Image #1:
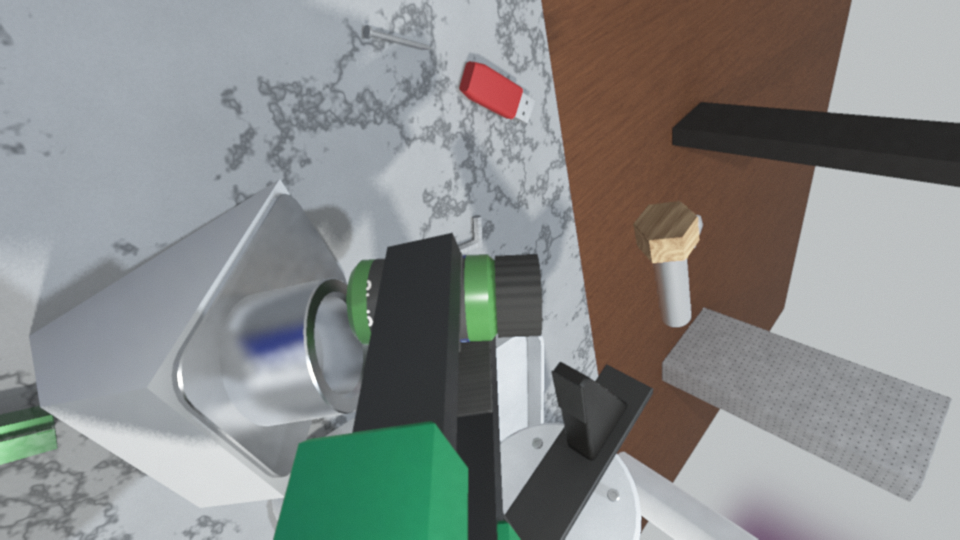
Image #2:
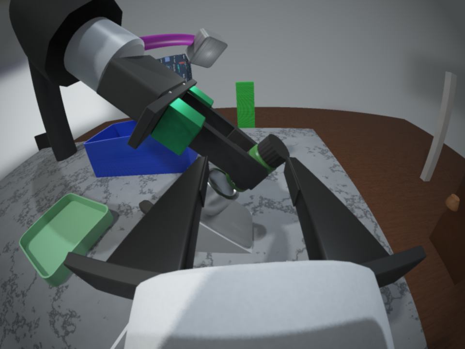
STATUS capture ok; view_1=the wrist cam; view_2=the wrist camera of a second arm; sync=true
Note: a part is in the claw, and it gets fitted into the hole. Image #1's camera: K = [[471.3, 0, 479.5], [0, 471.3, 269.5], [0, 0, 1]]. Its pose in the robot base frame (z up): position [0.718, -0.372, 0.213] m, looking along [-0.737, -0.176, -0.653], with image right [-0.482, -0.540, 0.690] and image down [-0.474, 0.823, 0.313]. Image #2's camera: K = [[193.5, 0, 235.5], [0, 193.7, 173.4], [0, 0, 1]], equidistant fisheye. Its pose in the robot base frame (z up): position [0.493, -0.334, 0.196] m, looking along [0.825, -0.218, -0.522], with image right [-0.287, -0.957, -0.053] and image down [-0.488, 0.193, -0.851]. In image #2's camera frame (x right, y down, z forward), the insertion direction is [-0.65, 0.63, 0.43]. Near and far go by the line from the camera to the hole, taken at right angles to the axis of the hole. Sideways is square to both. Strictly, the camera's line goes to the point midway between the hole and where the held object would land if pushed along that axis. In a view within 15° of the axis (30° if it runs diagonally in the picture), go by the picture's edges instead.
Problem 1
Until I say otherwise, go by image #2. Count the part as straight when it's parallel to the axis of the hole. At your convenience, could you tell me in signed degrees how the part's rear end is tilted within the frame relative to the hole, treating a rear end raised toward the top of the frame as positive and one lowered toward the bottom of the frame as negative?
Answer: -4°

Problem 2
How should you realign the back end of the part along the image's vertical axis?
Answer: Tilt it up

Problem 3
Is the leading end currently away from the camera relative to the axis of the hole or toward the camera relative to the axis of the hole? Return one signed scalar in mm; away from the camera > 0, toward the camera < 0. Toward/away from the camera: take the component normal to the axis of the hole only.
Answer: 8.7

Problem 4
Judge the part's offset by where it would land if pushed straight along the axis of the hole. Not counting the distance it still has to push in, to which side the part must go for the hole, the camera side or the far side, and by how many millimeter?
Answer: To the camera side, 8.7 mm.

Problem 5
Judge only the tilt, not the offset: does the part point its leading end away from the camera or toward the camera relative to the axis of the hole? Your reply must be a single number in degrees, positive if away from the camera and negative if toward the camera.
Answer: 11

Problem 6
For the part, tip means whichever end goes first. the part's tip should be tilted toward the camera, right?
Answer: yes
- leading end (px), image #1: [358, 302]
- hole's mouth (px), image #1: [344, 343]
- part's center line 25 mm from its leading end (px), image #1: [444, 298]
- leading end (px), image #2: [235, 180]
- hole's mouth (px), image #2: [222, 181]
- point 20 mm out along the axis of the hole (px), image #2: [238, 166]
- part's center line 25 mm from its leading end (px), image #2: [254, 165]
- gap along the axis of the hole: 4.8 mm
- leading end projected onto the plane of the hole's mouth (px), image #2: [232, 184]
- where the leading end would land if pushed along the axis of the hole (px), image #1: [343, 305]

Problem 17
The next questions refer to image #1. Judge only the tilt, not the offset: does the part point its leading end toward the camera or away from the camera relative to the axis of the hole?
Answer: toward
